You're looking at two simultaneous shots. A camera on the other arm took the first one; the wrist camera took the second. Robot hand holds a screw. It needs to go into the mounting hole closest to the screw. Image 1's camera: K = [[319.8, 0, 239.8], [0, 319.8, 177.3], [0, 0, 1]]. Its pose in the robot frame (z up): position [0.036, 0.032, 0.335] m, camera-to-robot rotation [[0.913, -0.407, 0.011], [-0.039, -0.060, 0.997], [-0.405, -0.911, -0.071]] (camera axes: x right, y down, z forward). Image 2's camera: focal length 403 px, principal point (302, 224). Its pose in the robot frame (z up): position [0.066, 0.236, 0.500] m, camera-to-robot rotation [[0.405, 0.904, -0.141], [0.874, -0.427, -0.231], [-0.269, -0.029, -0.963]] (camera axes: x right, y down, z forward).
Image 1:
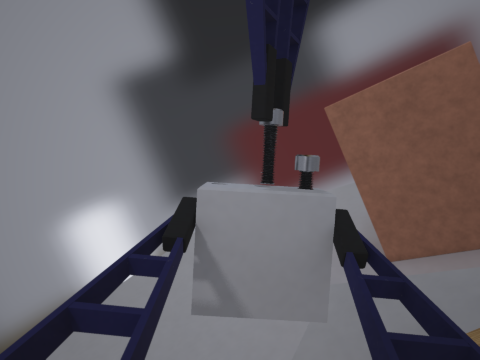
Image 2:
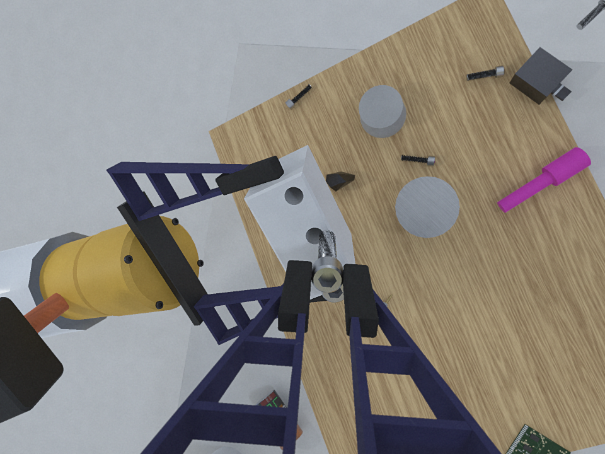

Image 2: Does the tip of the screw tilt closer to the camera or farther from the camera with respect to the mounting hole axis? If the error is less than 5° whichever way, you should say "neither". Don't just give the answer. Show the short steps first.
Tip at (327, 237)
30 mm back along its center line: (327, 268)
If it were straight, that would be at (327, 268)
The difference has a component of 0.0 px farther from the camera
At about 2.19 px/mm, that's 0.0 / 2.19 = 0.0 mm
Its back end leans asin(0.0 / 30) = 0° that way
=> neither
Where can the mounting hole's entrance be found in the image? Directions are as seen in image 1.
(262, 186)
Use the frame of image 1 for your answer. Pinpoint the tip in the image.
(267, 184)
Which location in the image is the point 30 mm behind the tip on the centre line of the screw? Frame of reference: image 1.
(271, 127)
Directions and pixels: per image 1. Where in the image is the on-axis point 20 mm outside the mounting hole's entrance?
(265, 147)
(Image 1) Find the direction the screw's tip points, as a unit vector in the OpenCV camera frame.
[-0.06, 1.00, 0.06]
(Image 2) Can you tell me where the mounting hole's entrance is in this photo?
(314, 236)
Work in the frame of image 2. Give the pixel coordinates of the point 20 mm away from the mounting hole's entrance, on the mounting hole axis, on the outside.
(313, 255)
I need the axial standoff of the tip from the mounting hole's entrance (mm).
1.0 mm
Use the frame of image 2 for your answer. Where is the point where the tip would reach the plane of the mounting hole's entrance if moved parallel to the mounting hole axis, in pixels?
(327, 236)
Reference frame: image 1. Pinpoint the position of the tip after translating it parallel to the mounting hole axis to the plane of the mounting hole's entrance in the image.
(267, 185)
